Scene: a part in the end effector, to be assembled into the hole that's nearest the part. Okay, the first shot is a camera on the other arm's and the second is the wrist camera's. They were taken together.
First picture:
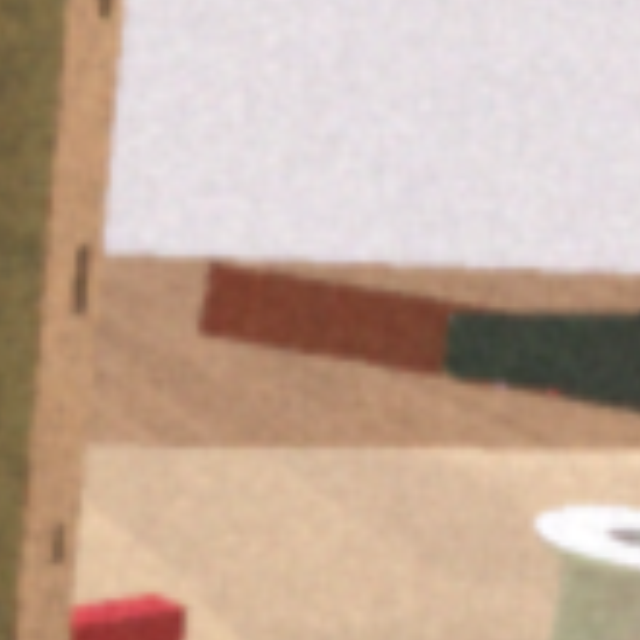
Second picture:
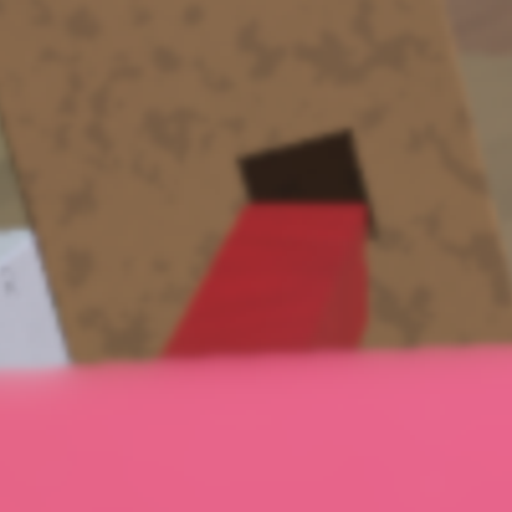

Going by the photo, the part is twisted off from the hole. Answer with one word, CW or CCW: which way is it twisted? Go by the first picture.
CW

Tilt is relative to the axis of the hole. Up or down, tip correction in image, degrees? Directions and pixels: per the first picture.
Down 3°

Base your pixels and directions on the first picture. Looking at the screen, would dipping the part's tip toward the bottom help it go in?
Yes

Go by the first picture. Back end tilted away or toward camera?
toward

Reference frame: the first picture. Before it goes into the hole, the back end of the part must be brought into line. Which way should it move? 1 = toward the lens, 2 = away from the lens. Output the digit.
2

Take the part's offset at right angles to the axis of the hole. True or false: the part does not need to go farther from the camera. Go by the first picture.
False

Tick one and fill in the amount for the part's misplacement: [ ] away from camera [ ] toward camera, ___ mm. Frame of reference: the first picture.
Toward camera, 1.0 mm
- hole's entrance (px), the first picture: (80, 283)
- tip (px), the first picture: (214, 301)
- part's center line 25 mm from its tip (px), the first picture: (434, 338)
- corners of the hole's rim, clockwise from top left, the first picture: (76, 249), (91, 239), (85, 315), (69, 327)
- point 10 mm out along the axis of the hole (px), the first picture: (169, 293)
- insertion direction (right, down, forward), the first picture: [-0.98, -0.14, 0.15]
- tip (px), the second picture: (307, 261)
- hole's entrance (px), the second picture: (308, 198)
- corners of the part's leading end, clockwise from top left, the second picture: (245, 202), (365, 204), (369, 319), (250, 316)
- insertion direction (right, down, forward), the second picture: [-0.02, -0.21, 0.98]
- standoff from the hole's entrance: 15.2 mm
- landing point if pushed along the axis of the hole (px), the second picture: (293, 202)
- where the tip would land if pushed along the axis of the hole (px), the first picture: (79, 284)

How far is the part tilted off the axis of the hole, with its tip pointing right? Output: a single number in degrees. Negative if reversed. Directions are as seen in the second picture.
13

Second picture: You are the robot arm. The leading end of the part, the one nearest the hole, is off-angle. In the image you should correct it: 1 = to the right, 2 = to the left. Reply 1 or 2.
2
